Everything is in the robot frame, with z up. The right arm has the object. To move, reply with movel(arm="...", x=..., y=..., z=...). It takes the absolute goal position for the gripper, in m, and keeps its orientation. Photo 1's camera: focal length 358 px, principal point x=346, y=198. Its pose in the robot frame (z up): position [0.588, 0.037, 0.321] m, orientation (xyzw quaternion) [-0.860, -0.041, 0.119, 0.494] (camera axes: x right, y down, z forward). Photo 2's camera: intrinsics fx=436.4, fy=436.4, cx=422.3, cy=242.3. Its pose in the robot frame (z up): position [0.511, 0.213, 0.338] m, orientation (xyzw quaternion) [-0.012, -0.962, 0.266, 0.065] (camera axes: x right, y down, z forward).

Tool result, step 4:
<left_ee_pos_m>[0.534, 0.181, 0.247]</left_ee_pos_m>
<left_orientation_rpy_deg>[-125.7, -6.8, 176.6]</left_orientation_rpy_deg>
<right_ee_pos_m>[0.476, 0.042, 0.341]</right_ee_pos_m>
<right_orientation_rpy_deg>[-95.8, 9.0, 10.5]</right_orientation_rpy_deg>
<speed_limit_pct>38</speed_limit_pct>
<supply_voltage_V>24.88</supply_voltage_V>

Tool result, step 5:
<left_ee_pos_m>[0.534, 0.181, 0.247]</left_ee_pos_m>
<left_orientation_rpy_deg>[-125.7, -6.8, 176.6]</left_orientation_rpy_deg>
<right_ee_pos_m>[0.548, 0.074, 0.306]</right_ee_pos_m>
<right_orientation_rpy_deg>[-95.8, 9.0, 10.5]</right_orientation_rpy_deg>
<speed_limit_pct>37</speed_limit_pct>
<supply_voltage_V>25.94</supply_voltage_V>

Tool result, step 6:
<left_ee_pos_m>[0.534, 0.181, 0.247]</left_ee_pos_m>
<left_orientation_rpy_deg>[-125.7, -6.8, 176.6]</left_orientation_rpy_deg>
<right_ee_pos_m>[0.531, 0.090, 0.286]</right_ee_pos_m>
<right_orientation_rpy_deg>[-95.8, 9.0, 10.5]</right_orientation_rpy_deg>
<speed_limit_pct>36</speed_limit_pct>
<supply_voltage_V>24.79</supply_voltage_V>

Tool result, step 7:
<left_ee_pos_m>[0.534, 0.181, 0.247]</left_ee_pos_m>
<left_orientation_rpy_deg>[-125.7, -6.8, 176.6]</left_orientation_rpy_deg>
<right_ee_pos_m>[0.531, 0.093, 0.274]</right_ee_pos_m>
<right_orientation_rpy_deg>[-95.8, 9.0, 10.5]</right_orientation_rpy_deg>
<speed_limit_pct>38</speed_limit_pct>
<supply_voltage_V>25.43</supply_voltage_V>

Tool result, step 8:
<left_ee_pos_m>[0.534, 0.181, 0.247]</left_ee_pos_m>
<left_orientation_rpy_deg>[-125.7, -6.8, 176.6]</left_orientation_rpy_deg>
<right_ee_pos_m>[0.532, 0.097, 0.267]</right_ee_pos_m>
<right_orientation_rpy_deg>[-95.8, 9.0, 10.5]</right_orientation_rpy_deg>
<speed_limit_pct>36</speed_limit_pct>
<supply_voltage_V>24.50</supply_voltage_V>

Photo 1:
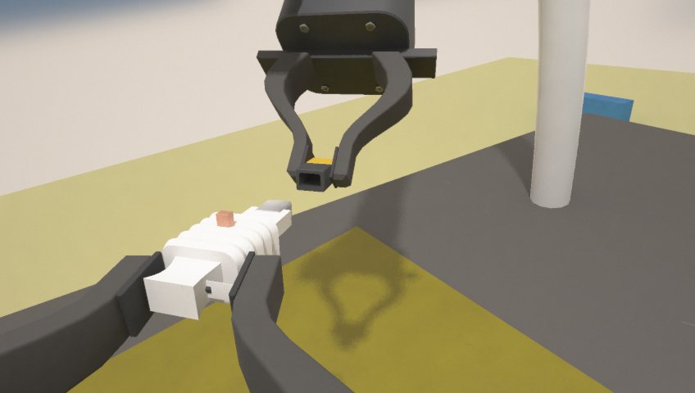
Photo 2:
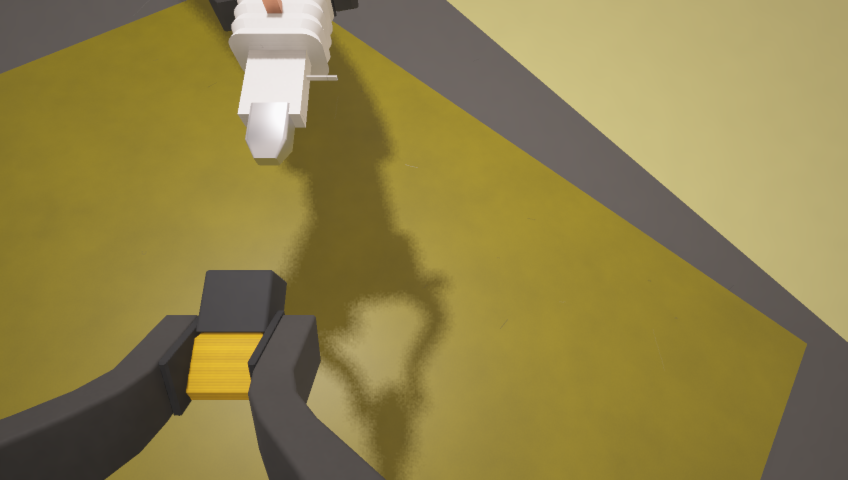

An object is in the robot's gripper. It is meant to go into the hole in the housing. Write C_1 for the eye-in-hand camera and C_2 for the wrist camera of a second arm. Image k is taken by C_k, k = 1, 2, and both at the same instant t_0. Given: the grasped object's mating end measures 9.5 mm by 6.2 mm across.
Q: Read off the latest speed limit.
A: 36%

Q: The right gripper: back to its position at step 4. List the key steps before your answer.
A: Now at [0.532, 0.097, 0.267]
Move by [-0.056, -0.055, 0.074]
x: 0.532 - 0.056 = 0.476
y: 0.097 - 0.055 = 0.042
z: 0.267 + 0.074 = 0.341
So: movel(arm="right", x=0.476, y=0.042, z=0.341)

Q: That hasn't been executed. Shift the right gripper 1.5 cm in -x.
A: movel(arm="right", x=0.517, y=0.097, z=0.267)
